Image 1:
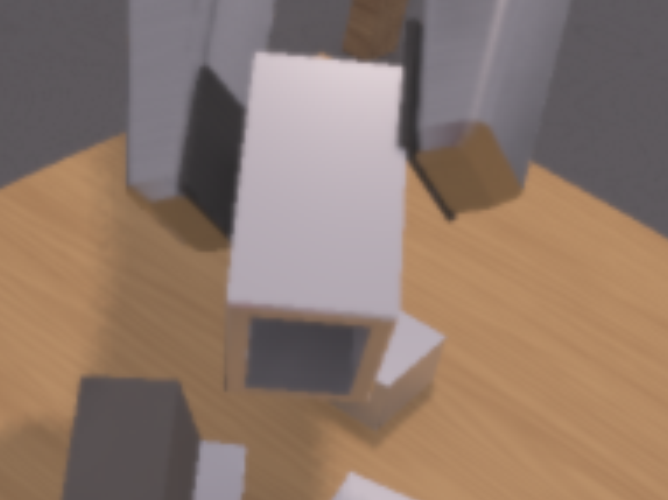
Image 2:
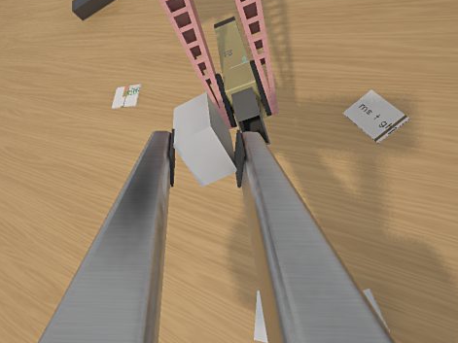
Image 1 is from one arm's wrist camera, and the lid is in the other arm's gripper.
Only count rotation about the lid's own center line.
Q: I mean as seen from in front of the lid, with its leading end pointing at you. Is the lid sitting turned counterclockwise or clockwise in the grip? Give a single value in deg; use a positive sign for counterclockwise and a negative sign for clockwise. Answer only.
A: -30
